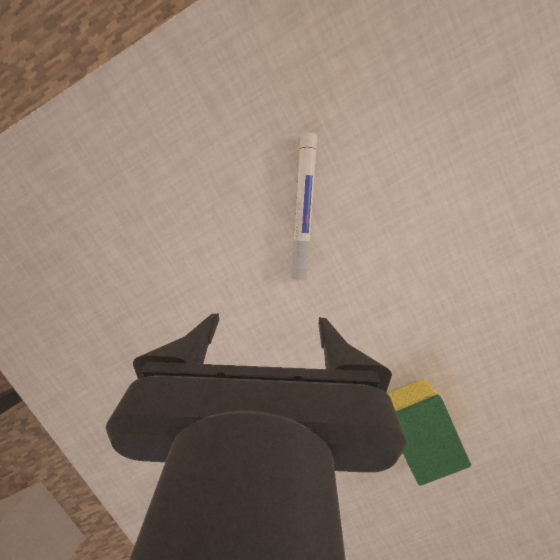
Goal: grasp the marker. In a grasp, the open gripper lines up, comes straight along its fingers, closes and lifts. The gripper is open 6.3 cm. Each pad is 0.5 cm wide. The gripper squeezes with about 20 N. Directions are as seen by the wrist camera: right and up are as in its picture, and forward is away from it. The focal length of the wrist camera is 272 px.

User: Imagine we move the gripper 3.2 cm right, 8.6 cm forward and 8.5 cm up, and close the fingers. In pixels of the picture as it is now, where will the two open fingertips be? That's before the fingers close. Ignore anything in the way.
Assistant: (272, 214) and (339, 216)

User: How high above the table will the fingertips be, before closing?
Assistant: 2.5 cm

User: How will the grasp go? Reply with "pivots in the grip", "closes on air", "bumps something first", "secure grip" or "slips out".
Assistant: closes on air

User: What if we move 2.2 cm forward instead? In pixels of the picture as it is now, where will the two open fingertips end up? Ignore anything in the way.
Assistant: (226, 312) and (314, 315)

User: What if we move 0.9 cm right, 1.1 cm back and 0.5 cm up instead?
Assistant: (230, 310) and (336, 314)

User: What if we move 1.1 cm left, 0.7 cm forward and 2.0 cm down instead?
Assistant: (204, 345) and (299, 349)

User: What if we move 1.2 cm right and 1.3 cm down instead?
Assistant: (237, 336) and (337, 340)
